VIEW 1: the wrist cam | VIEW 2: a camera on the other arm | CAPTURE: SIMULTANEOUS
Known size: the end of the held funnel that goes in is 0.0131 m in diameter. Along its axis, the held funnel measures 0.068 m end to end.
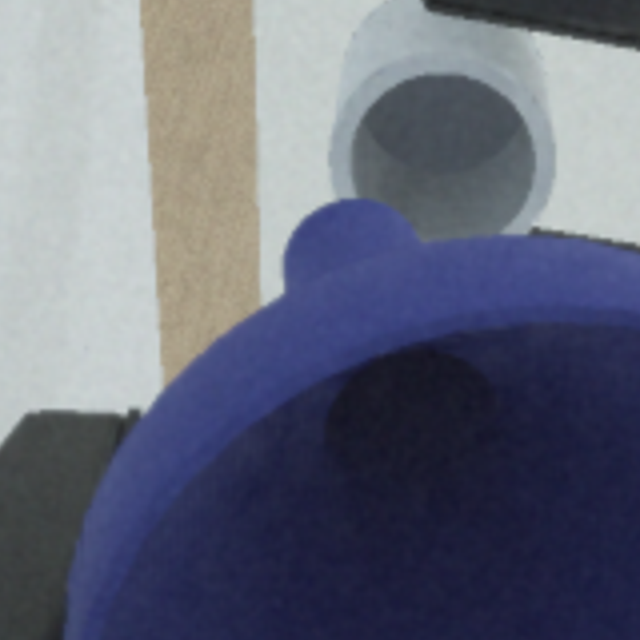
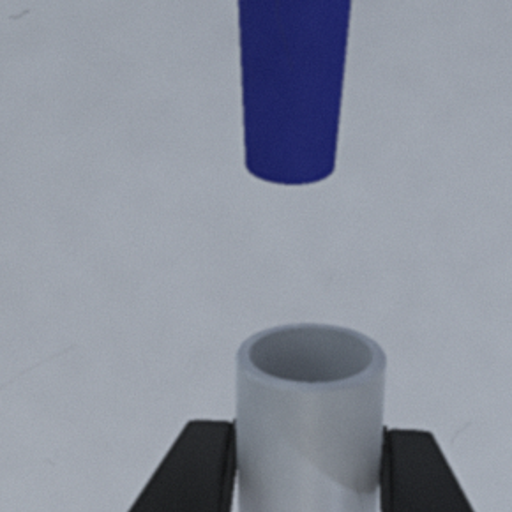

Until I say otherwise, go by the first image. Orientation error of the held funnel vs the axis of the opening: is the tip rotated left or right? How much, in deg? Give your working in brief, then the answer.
Tip at (353, 265)
50 mm back along its center line: (462, 560)
If it were straight, that would be at (321, 559)
The difference has a component of 140.8 px right
At about 18.29 px/mm, that's 140.8 / 18.29 = 7.7 mm
Its rear end leans asin(7.7 / 50) = 9° that way, so its tip points left
Answer: 9° left

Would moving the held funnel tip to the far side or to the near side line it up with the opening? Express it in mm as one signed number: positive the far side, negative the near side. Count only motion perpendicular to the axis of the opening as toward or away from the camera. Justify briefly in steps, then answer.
The first image: tip at (353, 265), opening at (442, 163)
The second image: tip at (290, 164), opening at (310, 353)
Let g be the gap along the axis, d the offset away from the first image's camera, and s the offset to the right in the first image
s ≈ -6.5 mm
In the first image it looks 7.5 mm out along the axis: 0.28 g + 0.96 d + 0.06 s = 7.5
In the second image it looks 21.7 mm out along the axis: 0.9 g - 0.06 d - 0.44 s = 21.7
Solving: g = 21.1 mm, d = 2.1 mm
Answer: -2.1

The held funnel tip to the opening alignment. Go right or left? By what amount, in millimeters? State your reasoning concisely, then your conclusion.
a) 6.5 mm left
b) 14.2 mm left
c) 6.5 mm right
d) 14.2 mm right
Tip at (353, 265), opening at (442, 163)
Gap along the axis ≈ 21.1 mm
Pushed straight in, it lands at (362, 182)
Its miss has a component of 79.6 px left
Scale that way ≈ 12.32 px/mm
Offset = 79.6 / 12.32 = 6.5 mm
Answer: c
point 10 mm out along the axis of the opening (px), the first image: (442, 200)
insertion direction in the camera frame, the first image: [-0.03, -0.41, 0.91]
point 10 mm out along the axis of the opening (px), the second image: (312, 276)
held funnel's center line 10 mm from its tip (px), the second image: (292, 78)
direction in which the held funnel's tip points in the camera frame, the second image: [-0.04, 0.75, 0.66]
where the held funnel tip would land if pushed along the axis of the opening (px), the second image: (288, 331)
